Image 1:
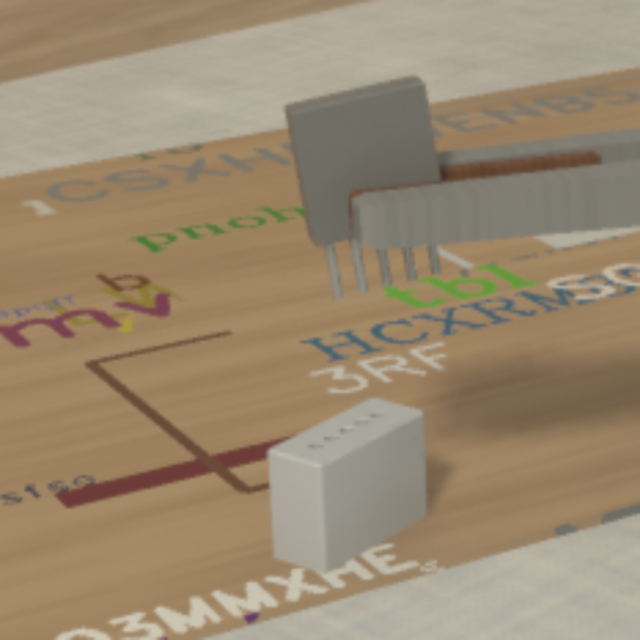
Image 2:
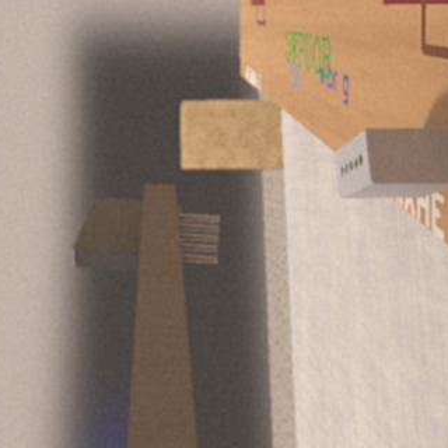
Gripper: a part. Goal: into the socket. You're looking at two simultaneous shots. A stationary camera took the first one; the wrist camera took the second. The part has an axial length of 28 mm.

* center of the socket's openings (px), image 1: (347, 429)
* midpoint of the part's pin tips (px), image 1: (387, 285)
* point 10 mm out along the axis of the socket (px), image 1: (344, 365)
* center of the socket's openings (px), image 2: (350, 165)
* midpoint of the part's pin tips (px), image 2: (218, 238)
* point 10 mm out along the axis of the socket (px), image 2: (301, 165)
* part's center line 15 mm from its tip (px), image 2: (145, 234)
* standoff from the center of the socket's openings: 26.6 mm
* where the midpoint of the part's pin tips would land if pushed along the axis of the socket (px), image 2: (350, 238)
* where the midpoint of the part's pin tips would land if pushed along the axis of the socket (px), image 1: (394, 464)

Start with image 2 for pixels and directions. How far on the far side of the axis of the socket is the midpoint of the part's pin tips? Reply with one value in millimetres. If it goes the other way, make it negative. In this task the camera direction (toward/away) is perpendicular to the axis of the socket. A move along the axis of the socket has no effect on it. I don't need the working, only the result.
4.4

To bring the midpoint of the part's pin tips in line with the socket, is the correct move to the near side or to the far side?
near side

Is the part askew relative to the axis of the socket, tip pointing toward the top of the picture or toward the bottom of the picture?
down

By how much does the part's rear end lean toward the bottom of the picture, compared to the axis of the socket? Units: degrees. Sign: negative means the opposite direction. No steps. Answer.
-3

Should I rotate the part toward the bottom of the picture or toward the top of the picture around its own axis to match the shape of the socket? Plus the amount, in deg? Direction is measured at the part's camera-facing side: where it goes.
37° up

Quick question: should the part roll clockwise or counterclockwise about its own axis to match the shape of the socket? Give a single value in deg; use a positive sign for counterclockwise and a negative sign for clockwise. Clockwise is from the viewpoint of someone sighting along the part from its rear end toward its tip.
37

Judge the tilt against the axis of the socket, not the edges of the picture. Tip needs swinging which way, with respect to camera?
Away from the camera.

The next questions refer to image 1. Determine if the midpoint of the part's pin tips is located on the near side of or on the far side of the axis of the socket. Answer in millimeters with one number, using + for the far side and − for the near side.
-13.3

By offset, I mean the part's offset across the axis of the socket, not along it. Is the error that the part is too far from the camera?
No
